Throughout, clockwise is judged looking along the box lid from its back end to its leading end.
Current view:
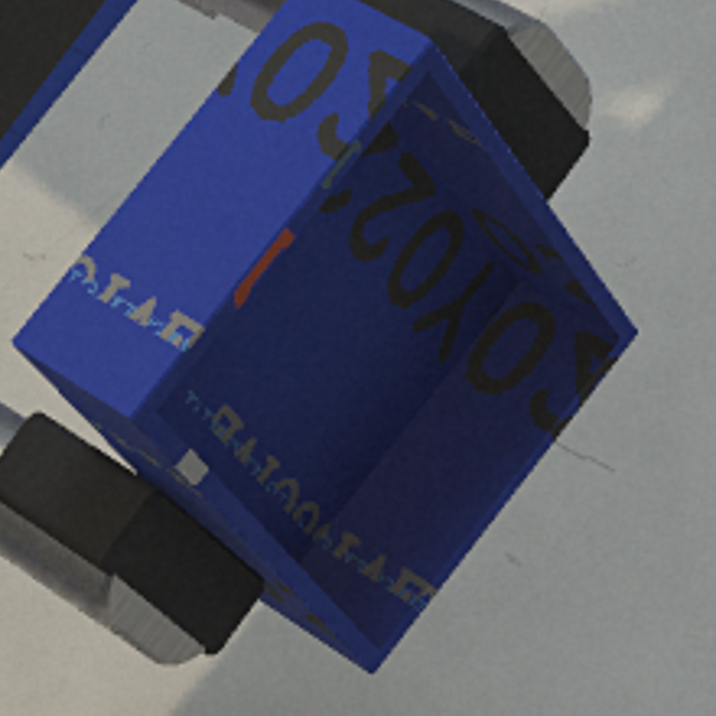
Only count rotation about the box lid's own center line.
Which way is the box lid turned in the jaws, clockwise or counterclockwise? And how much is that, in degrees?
Counterclockwise, 3 degrees
